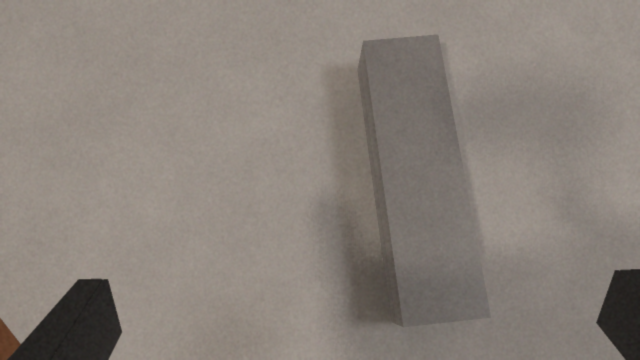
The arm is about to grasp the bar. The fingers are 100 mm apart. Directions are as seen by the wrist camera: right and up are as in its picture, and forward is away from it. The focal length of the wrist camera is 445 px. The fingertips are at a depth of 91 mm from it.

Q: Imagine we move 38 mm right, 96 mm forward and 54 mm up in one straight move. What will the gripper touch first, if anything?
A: Nothing

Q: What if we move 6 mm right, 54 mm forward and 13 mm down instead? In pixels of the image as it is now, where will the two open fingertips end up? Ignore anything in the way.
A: (210, 298) and (516, 292)

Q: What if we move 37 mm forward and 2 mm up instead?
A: (174, 262) and (523, 256)
